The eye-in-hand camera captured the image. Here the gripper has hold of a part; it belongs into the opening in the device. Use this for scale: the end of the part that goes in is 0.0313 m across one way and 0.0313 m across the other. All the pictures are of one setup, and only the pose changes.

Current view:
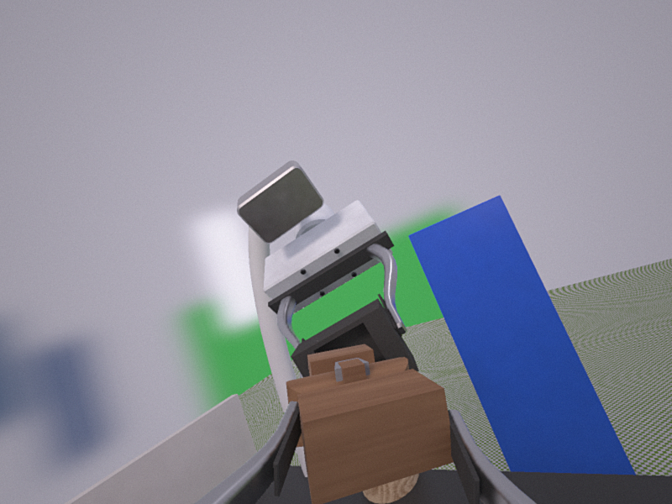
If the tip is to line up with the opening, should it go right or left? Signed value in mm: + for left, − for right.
-6
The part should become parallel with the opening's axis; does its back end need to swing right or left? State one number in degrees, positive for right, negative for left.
-17
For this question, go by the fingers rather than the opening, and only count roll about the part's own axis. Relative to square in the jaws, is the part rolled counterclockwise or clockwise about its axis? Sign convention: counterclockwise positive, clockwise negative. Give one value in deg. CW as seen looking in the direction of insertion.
8
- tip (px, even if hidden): (339, 379)

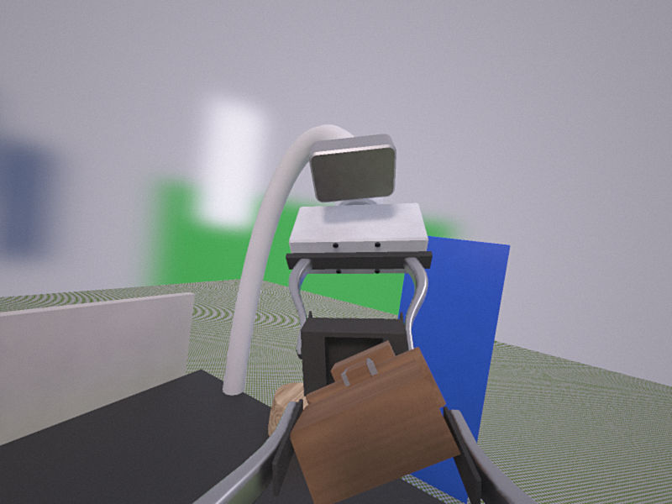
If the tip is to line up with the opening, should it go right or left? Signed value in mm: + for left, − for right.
11
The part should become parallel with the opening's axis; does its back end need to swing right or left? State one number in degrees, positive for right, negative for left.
3
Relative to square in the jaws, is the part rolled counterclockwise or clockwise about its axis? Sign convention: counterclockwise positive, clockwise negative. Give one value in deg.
24
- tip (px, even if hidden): (374, 379)

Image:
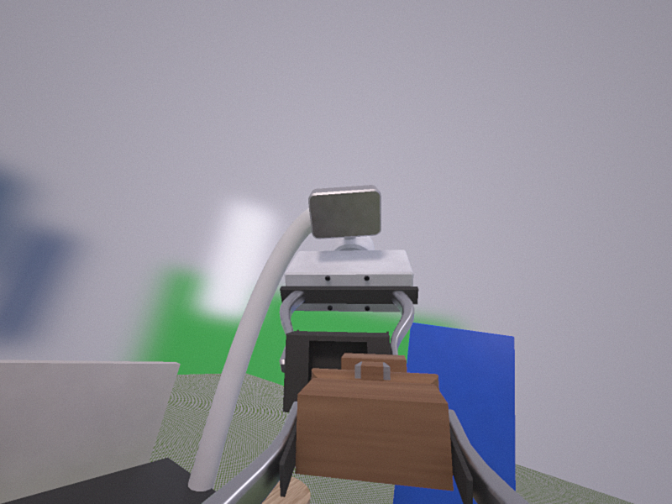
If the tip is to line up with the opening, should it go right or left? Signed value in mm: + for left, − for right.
20
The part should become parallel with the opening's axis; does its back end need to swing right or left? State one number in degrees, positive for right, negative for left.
2
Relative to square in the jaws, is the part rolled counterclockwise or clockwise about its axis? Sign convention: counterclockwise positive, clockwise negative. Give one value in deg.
0
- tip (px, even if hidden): (374, 384)

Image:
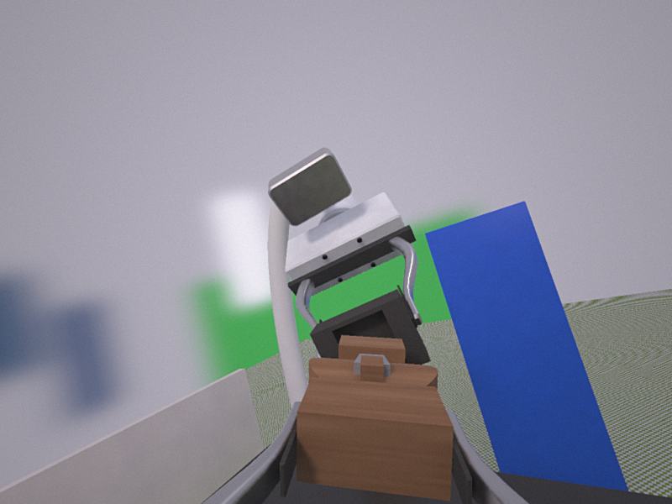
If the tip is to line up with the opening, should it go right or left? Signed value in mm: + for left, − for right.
2
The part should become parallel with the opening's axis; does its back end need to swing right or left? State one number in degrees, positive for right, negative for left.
-3
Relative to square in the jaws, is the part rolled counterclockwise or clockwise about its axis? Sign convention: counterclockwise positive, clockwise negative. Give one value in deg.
-2
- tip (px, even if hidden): (370, 365)

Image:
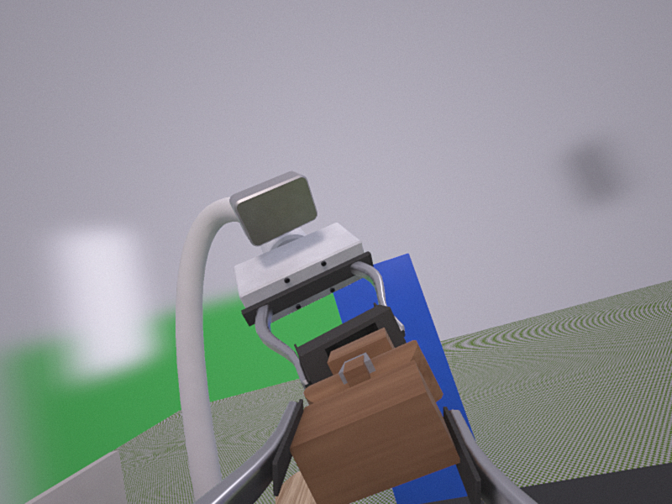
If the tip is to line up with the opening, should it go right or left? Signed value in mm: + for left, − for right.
0
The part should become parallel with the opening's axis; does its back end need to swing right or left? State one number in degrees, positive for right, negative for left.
18
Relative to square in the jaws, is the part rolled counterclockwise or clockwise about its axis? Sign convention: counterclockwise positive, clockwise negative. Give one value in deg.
26
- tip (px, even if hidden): (370, 365)

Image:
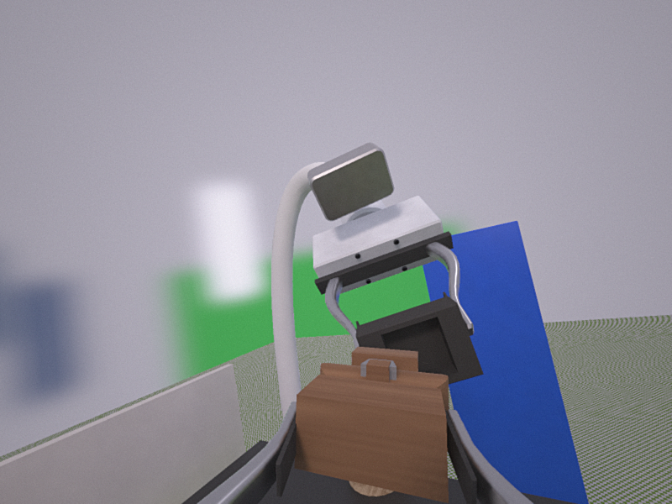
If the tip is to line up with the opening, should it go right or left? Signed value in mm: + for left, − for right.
-20
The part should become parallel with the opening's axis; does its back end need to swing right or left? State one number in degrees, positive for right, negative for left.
7
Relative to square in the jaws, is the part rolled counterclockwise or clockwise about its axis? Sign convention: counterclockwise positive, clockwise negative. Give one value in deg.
-1
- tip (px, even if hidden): (387, 379)

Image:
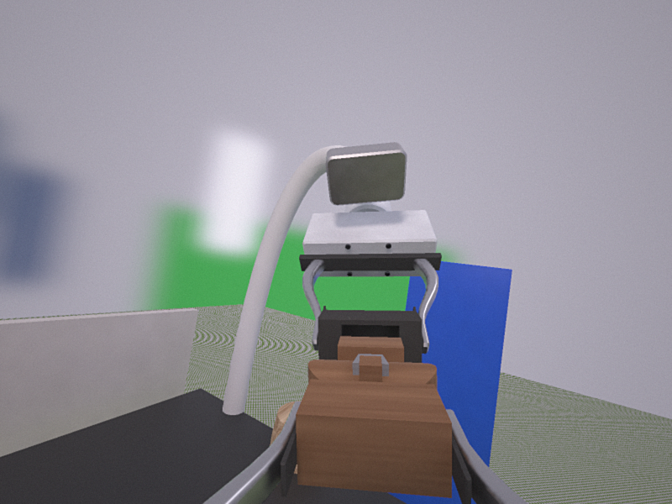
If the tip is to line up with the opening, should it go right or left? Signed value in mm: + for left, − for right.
0
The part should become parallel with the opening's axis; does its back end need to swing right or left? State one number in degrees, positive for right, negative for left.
0
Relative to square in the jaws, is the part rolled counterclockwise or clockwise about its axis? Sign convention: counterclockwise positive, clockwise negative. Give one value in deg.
0
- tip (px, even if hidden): (370, 365)

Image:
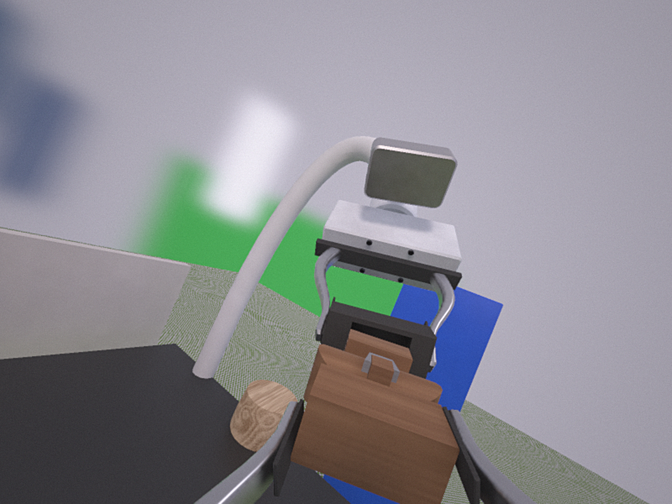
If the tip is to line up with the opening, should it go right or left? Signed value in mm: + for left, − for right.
-2
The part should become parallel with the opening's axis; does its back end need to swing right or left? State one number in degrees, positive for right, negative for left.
0
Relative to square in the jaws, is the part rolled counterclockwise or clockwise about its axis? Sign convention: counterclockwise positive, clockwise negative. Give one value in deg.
-18
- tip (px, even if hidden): (370, 365)
